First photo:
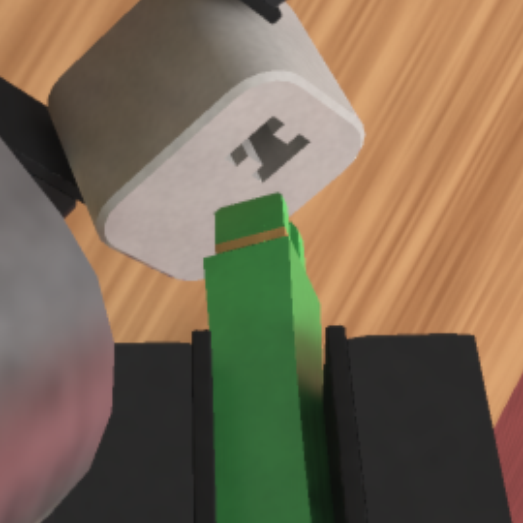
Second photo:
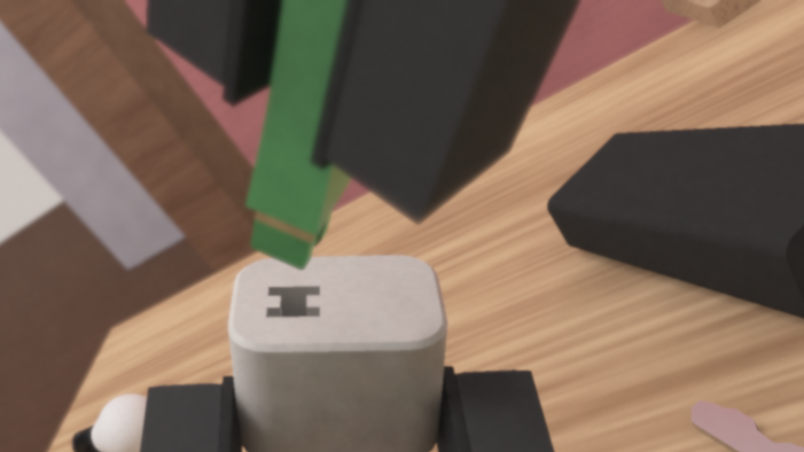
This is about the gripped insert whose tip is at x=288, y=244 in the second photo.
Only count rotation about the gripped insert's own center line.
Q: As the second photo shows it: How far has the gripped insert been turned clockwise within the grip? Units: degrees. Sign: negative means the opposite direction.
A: -18
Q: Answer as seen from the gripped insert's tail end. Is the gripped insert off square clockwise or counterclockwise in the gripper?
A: counterclockwise
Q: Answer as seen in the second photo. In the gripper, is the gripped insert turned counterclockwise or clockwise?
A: counterclockwise
